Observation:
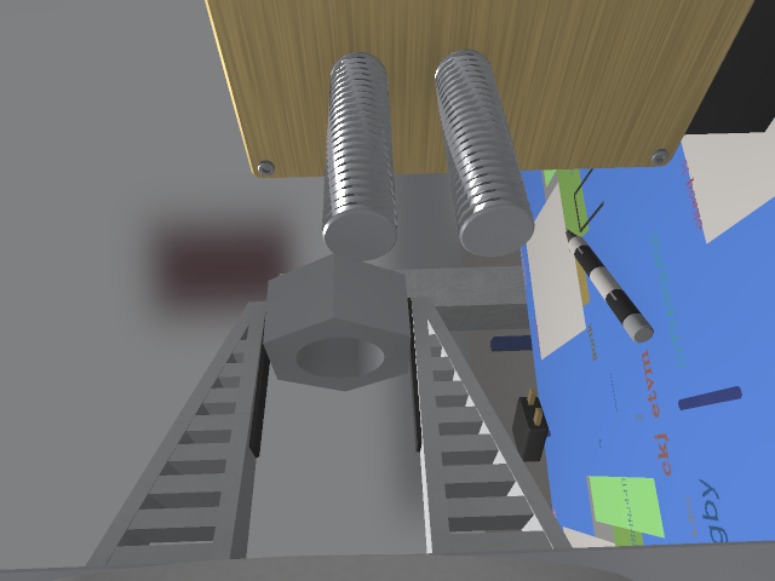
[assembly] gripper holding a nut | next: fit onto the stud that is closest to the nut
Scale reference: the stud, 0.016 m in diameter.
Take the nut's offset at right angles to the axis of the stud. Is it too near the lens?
No
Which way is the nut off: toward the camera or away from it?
Away from the camera, 5 mm.
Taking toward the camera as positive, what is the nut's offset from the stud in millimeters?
-5 mm
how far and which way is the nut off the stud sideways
4 mm left
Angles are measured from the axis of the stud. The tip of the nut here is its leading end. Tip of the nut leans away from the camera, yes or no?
No
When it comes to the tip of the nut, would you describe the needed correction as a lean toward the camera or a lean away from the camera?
Away
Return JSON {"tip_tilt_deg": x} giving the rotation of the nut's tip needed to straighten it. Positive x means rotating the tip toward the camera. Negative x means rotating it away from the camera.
{"tip_tilt_deg": -2.7}
